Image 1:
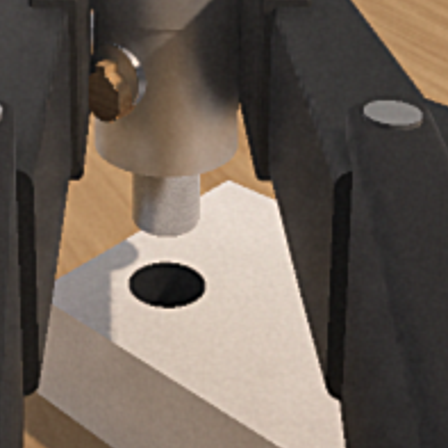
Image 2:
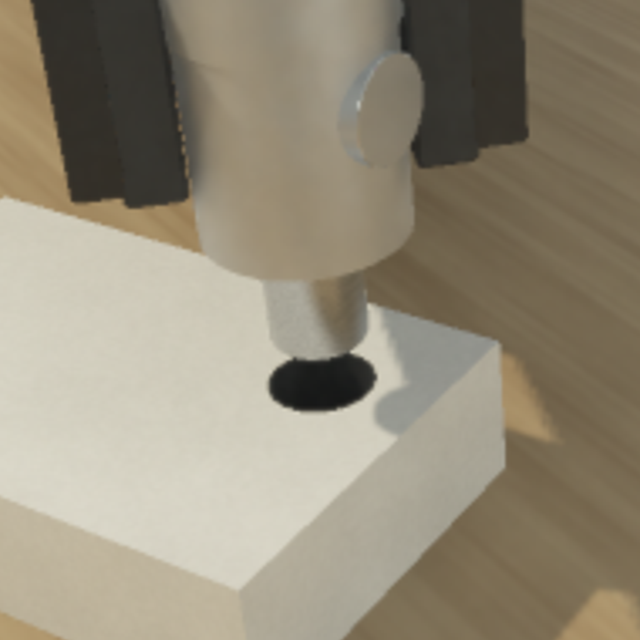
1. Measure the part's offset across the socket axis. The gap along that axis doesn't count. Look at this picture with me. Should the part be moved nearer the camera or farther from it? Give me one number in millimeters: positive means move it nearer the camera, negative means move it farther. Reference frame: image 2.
-4 mm
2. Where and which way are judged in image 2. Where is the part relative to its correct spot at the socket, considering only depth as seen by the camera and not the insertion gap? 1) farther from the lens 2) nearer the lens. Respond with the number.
2
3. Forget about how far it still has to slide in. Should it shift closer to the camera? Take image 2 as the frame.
No
